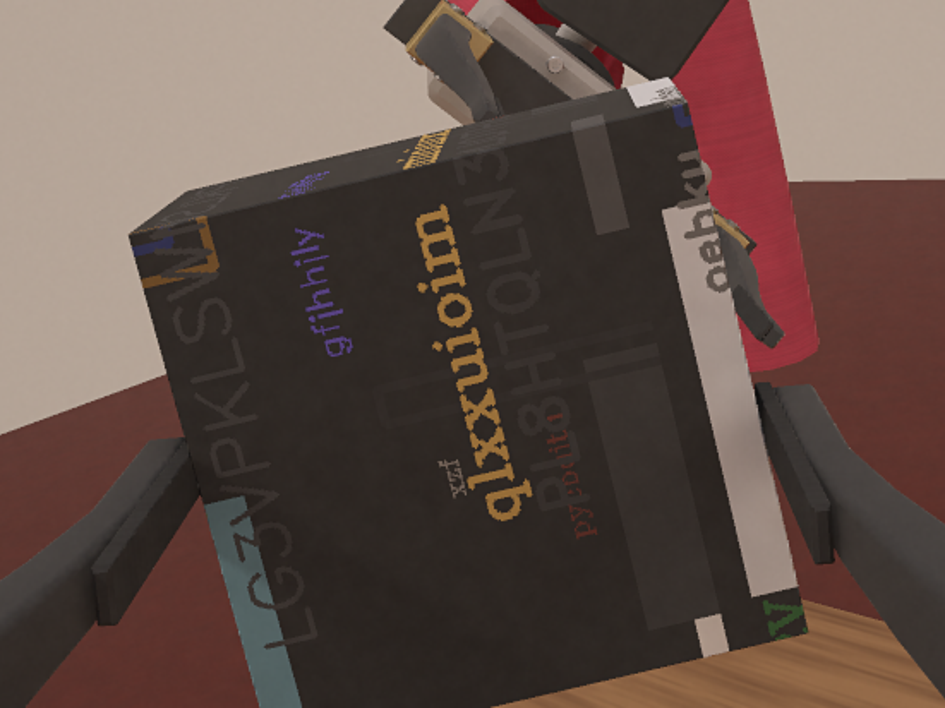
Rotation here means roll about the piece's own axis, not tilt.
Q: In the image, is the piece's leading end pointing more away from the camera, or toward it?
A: away
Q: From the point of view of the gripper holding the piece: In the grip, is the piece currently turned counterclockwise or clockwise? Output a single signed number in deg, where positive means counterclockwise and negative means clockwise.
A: 9
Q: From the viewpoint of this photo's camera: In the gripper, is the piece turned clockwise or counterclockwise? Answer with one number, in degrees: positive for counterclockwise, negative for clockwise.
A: 9
